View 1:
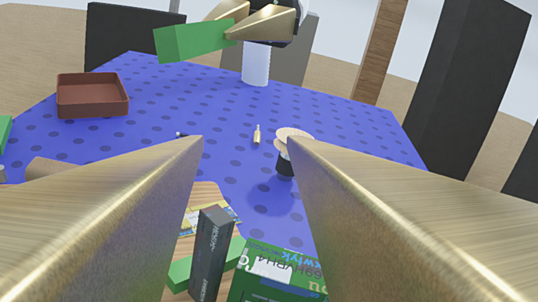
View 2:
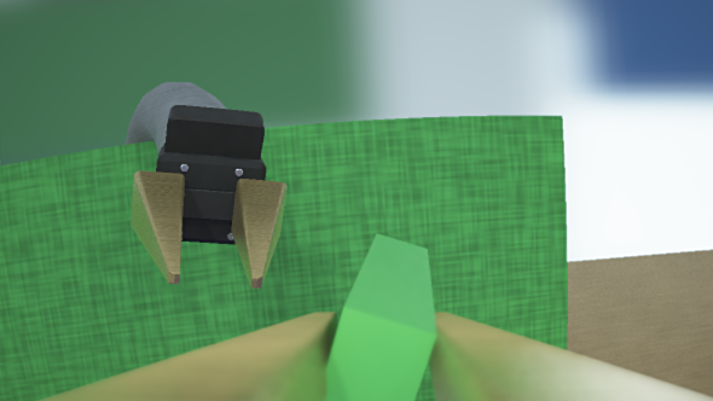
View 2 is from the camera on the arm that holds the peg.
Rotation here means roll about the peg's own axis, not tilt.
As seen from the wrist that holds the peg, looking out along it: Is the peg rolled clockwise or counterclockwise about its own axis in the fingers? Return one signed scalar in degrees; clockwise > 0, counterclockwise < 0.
16.5

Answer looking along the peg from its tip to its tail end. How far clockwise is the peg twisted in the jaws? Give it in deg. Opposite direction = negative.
-16.5

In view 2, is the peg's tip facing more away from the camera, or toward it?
Away
